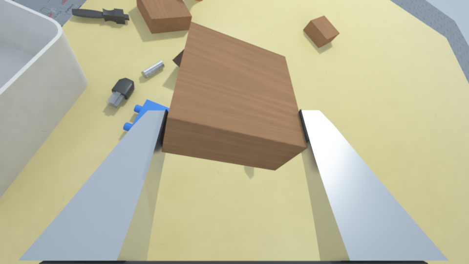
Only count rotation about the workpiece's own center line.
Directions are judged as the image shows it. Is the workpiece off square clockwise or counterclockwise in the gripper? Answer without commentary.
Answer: Clockwise
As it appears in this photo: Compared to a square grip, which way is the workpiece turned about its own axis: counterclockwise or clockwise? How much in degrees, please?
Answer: Clockwise, 21°
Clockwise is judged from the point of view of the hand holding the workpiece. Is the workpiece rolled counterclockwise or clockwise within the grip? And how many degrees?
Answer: Clockwise, 21°
